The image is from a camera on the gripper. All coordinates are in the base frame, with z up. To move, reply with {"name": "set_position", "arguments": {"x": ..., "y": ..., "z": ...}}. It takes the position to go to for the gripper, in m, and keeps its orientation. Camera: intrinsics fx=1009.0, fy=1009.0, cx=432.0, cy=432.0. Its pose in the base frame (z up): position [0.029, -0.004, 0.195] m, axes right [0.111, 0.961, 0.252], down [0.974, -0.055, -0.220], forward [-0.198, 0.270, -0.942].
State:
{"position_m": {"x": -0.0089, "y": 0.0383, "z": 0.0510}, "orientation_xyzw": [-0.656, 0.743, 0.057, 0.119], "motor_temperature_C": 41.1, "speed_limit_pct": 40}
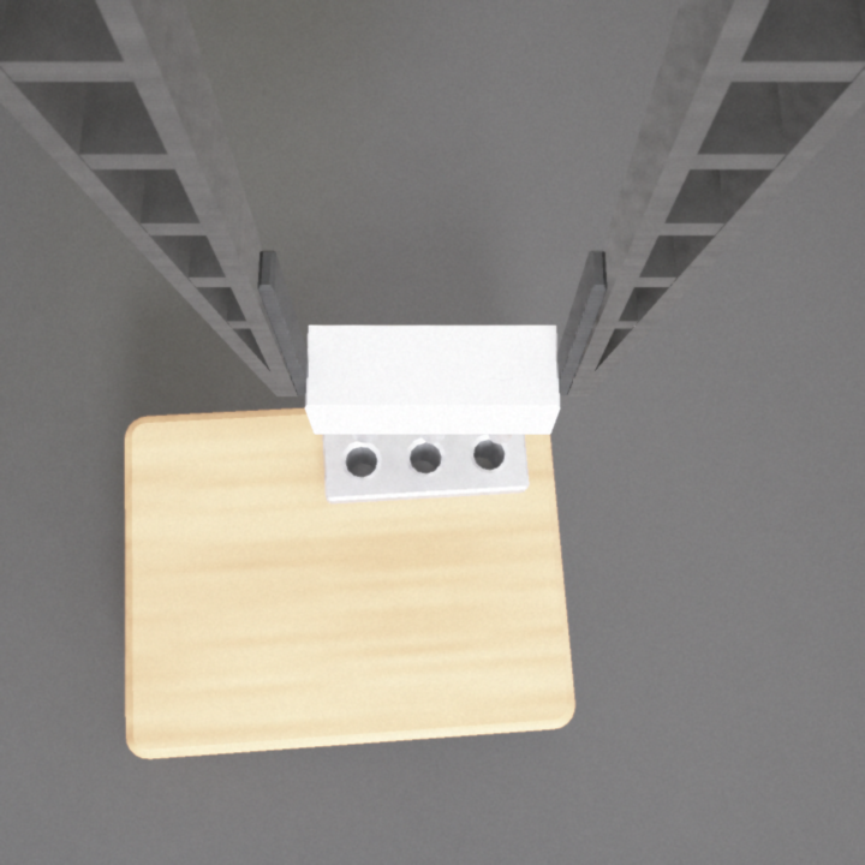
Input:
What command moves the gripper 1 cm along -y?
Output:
{"name": "set_position", "arguments": {"x": -0.0089, "y": 0.0283, "z": 0.0510}}
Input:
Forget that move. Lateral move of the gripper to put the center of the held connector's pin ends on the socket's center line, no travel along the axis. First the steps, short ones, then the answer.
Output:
Now at {"x": -0.0089, "y": 0.0383, "z": 0.0510}
Move by {"x": 0.0027, "y": -0.0010, "z": -0.0002}
x: -0.0089 + 0.0027 = -0.0062
y: 0.0383 - 0.0010 = 0.0373
z: 0.0510 - 0.0002 = 0.0508
Answer: {"name": "set_position", "arguments": {"x": -0.0062, "y": 0.0373, "z": 0.0508}}
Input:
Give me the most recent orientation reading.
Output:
[-0.656, 0.743, 0.057, 0.119]
